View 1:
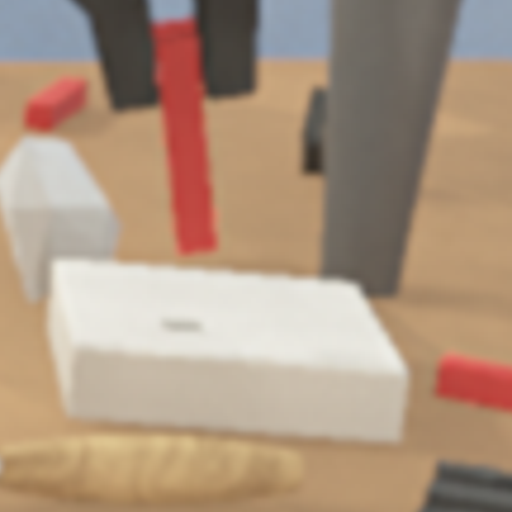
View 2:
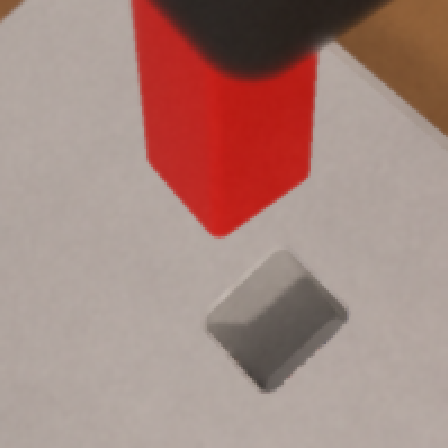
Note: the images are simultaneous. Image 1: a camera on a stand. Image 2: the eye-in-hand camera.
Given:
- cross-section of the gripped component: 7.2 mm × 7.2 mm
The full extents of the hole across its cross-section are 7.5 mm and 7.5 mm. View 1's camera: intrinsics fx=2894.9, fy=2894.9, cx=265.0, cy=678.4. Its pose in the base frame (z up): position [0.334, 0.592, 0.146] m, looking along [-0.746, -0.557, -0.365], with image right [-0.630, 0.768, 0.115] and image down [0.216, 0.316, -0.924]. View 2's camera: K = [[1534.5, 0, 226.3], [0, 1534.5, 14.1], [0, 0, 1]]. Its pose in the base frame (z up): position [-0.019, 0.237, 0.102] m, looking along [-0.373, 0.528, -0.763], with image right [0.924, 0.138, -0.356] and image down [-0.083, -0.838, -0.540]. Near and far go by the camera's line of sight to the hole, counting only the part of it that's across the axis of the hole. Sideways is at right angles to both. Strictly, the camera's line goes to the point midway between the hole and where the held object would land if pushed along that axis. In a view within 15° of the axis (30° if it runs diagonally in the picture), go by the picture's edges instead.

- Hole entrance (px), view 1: (184, 326)
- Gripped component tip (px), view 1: (196, 244)
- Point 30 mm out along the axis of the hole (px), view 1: (202, 159)
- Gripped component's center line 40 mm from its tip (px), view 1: (174, 35)
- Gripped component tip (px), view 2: (228, 166)
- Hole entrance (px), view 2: (273, 317)
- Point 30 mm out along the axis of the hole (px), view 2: (76, 86)
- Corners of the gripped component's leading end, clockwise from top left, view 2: (141, 157), (238, 92), (315, 175), (217, 245)
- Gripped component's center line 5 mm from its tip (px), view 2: (227, 122)
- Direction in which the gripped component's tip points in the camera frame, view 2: [0.01, 0.57, 0.82]
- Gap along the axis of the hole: 15.7 mm
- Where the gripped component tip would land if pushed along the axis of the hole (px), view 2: (313, 277)
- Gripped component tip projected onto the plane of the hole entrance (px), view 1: (187, 331)
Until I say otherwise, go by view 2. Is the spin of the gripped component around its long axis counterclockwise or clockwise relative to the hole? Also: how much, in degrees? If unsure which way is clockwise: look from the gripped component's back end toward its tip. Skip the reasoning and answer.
0 degrees
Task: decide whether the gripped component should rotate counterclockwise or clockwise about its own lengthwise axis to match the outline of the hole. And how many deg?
0 degrees
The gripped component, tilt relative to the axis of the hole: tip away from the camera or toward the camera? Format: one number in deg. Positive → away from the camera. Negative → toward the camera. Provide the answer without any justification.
+12
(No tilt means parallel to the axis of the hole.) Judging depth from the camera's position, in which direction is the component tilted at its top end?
Toward the camera's position
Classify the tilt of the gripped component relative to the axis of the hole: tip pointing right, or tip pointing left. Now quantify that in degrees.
Left, 17 degrees
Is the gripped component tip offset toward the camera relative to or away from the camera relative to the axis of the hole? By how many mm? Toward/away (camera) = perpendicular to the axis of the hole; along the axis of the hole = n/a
Away, 0.4 mm
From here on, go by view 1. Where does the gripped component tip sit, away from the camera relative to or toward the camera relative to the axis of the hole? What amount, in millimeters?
Toward, 3.6 mm
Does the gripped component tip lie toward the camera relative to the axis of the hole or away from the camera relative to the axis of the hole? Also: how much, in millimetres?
Toward, 3.6 mm
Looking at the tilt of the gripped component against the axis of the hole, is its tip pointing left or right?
Right
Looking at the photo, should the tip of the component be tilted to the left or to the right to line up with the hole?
To the left.
